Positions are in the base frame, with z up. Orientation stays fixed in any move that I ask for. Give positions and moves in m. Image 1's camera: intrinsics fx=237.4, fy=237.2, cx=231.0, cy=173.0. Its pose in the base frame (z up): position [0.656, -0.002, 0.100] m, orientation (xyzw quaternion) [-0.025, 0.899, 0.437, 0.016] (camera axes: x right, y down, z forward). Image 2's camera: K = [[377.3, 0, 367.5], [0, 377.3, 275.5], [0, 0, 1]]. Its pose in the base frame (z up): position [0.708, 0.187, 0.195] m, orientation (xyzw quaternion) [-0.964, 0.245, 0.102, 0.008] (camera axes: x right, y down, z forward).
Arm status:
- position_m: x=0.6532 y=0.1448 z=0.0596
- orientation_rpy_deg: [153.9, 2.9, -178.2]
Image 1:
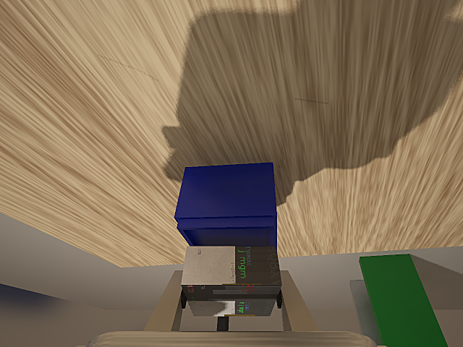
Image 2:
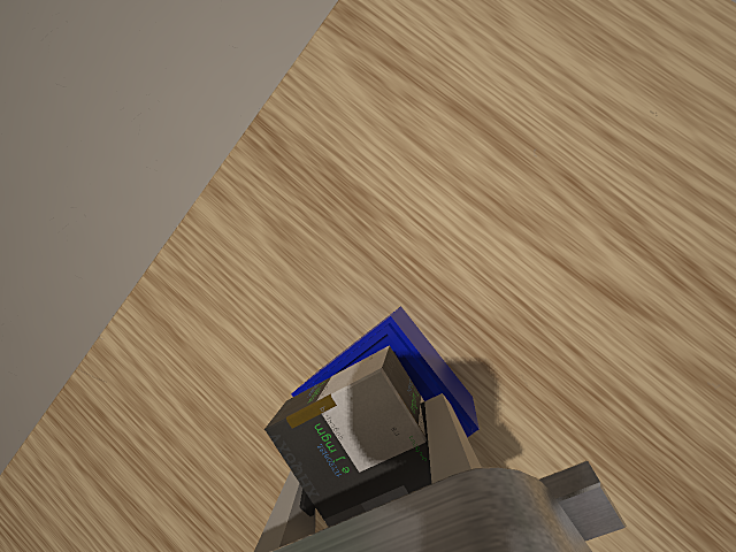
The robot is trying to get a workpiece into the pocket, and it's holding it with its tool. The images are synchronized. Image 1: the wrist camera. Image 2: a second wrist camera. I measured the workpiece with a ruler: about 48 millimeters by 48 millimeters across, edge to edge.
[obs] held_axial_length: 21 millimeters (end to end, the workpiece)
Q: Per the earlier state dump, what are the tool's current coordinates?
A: x=0.6532 y=0.1448 z=0.0596
